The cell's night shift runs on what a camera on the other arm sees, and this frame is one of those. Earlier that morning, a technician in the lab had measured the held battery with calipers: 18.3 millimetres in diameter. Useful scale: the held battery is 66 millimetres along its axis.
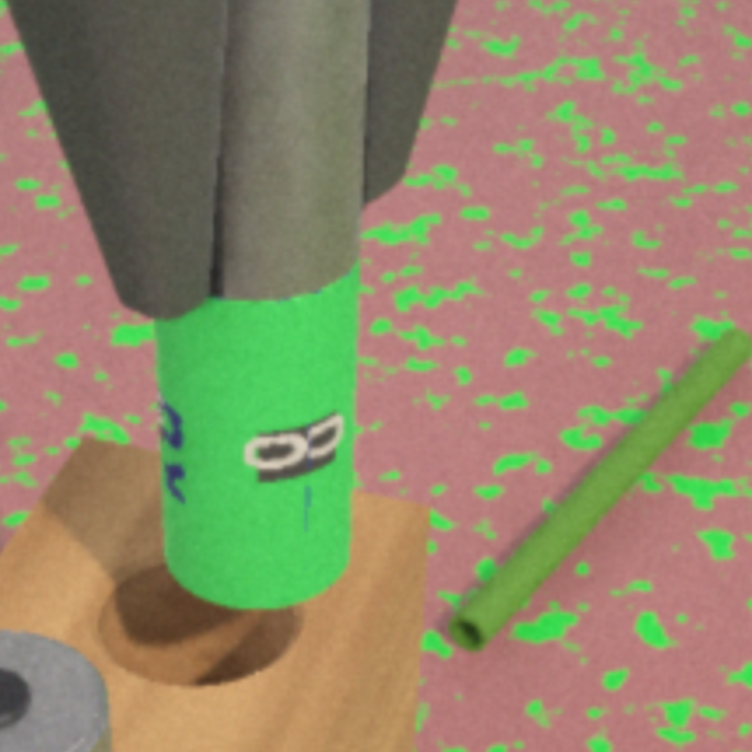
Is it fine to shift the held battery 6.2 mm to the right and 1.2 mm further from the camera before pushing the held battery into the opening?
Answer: No. That move goes the wrong way. Shift the held battery 6.2 mm to the left and 1.2 mm further from the camera. Then guide it straight in.
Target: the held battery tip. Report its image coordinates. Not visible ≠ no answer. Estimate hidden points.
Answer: (257, 551)
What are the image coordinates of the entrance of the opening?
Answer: (196, 613)
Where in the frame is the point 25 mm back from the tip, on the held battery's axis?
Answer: (256, 336)
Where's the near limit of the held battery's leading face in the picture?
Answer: (260, 612)
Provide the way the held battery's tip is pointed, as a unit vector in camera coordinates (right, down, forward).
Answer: [-0.01, 0.76, 0.65]
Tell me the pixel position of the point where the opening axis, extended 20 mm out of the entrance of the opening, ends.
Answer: (191, 454)
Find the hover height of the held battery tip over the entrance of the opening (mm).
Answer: 8.9
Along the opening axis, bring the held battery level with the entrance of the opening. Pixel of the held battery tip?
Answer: (258, 619)
